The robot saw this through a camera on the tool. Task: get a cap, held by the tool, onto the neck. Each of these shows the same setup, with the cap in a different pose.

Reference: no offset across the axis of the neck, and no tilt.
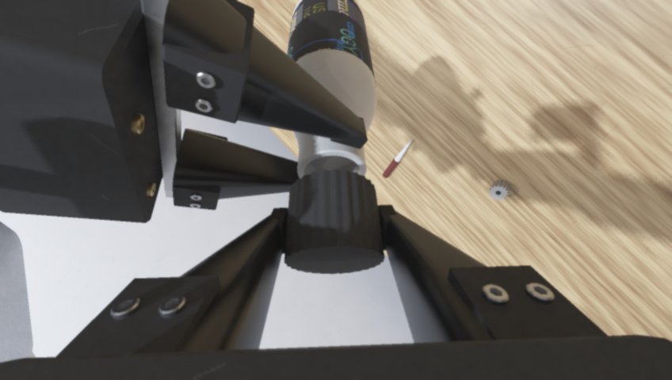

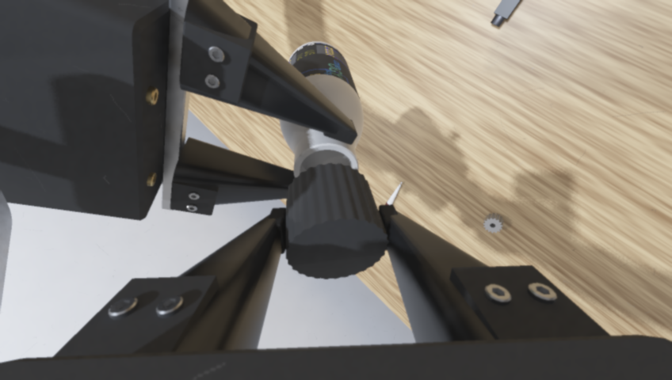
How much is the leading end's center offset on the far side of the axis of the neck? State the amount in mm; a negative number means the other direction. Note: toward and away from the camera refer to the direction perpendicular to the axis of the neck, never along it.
2.1

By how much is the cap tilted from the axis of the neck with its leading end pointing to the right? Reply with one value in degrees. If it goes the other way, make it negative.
-3

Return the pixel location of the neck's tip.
(326, 172)

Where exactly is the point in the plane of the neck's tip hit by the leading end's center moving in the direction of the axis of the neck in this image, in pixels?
(326, 175)

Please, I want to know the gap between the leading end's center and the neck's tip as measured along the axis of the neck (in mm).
14.2 mm

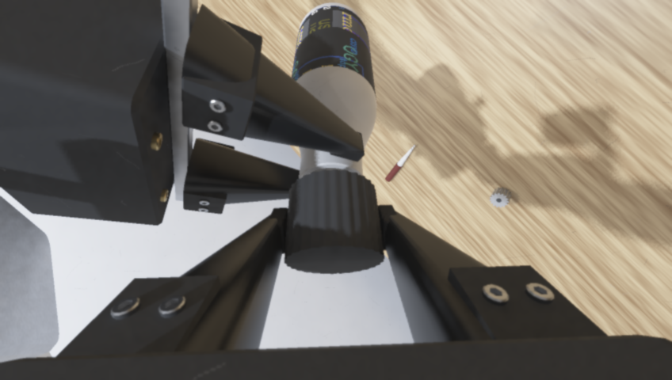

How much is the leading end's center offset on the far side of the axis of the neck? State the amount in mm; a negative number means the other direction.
-8.3

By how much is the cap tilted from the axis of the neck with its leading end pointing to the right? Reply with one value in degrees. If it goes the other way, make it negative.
-2

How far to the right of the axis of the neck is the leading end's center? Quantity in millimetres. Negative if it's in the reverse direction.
0.7

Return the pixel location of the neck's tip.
(331, 183)

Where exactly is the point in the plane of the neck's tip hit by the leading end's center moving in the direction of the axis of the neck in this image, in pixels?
(332, 173)

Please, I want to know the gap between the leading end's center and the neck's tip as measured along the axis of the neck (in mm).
11.0 mm

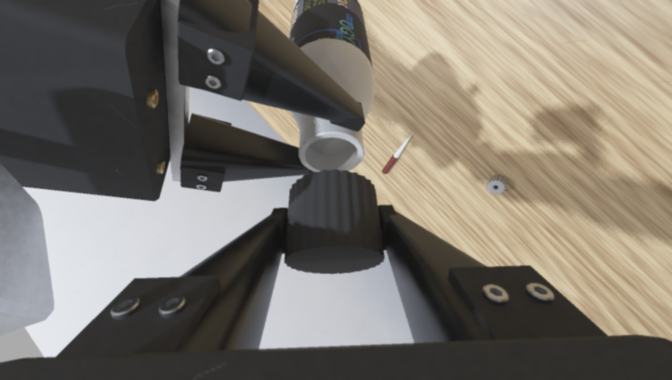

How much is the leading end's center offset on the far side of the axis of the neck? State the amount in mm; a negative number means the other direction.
-0.2

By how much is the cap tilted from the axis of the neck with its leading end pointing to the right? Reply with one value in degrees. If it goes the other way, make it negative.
0

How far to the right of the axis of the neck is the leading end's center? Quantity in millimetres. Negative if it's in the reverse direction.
0.0

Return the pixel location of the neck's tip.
(331, 156)

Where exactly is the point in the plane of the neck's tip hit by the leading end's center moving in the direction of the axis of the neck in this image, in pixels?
(331, 156)

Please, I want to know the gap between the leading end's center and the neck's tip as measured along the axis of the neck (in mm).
20.7 mm

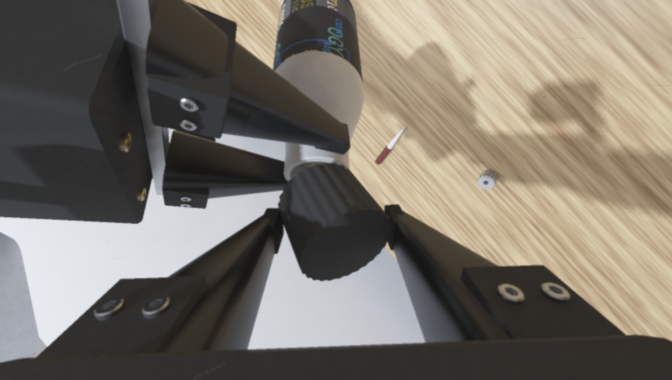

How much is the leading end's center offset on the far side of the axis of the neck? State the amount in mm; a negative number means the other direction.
-2.7

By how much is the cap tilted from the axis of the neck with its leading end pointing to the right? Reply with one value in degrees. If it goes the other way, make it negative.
-21

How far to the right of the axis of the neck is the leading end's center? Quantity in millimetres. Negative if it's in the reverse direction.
1.0

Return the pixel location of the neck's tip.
(317, 176)

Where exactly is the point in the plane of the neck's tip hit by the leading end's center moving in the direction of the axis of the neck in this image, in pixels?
(319, 173)

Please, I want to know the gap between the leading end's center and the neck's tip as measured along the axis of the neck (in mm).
12.6 mm

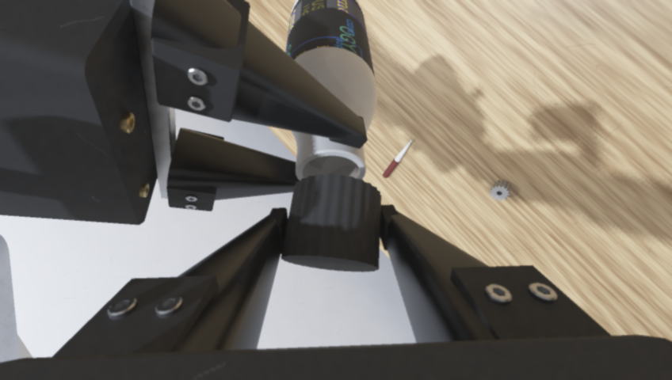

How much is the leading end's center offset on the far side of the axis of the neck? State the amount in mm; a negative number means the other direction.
0.9

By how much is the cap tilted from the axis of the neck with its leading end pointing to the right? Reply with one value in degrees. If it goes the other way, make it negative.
8

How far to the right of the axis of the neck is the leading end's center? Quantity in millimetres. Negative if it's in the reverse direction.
2.4

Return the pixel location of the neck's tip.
(331, 174)

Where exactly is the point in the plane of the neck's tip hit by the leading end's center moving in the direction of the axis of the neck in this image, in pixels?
(336, 175)

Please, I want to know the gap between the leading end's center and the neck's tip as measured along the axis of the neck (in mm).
9.8 mm

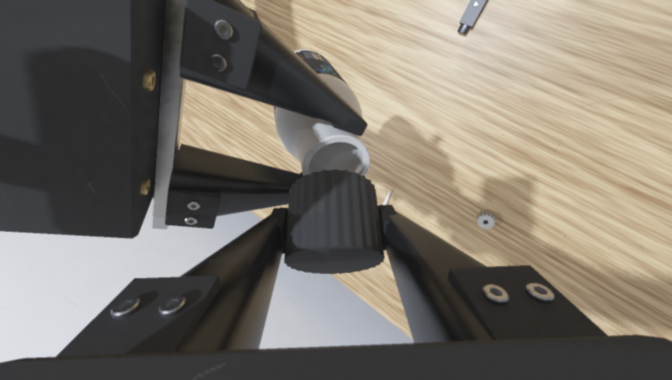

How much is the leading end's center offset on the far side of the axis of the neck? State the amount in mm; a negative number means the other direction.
5.4

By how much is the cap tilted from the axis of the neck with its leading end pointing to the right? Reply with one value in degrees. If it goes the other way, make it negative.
14

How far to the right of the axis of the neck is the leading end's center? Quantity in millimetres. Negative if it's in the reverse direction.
-5.6

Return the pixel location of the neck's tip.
(337, 167)

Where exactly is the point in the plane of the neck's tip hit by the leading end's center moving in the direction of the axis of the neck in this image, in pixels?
(328, 181)

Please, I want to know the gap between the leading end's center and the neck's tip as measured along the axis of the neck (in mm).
9.6 mm
